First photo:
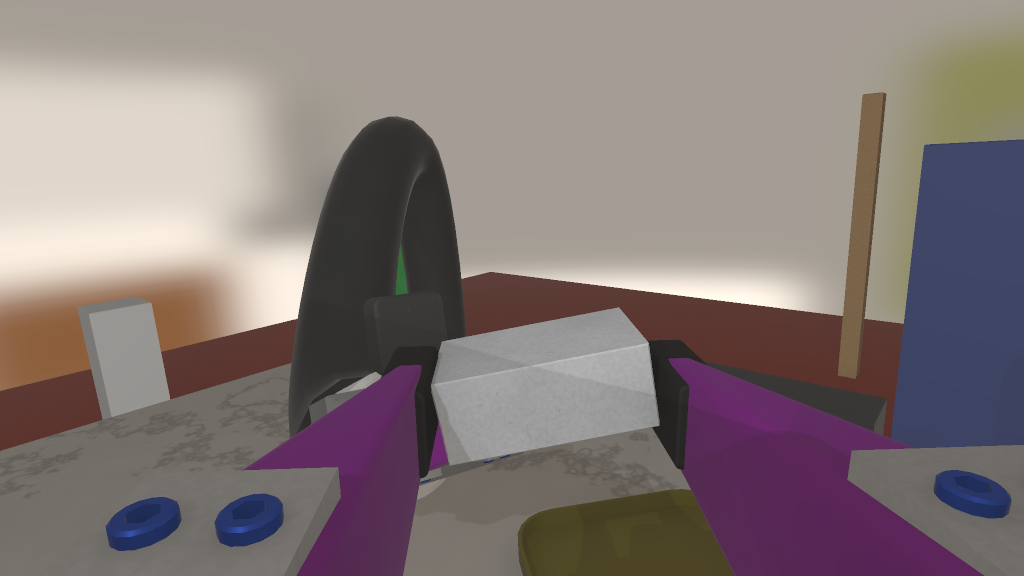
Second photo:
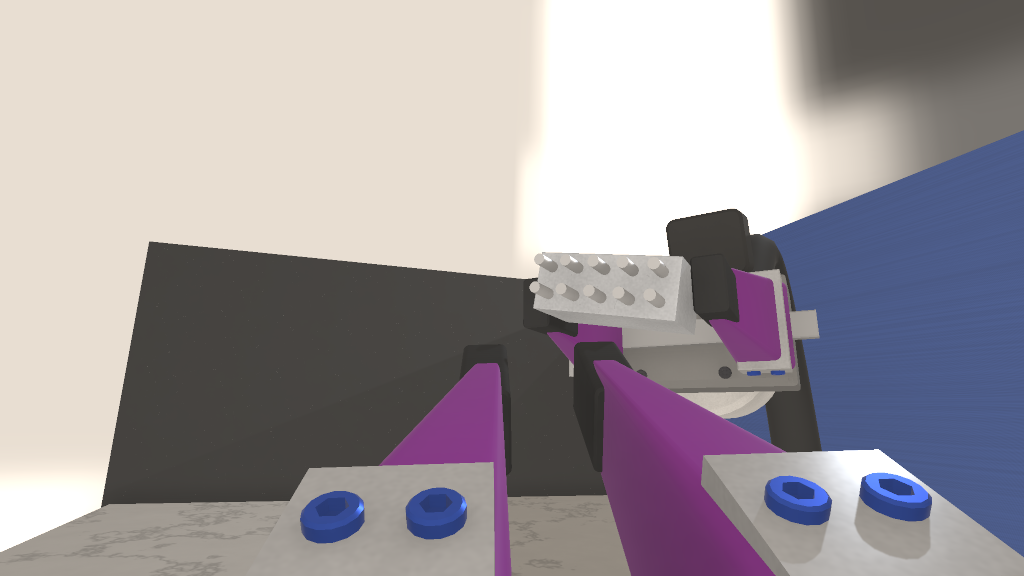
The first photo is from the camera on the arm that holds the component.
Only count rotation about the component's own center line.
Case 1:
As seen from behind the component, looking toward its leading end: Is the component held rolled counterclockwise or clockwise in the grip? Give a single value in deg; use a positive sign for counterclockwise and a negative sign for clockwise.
10

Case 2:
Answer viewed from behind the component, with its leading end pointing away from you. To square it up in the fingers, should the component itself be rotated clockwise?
yes

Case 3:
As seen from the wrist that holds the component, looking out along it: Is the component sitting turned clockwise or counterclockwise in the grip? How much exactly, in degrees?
counterclockwise, 10 deg

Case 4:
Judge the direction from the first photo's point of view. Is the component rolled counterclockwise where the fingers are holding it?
yes
